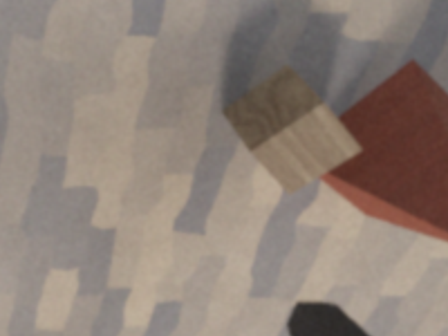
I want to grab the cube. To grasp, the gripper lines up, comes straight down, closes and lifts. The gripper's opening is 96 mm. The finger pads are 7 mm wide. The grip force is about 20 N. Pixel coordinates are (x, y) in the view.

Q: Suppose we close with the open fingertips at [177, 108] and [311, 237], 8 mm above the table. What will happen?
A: The fingers miss it, and close on air.
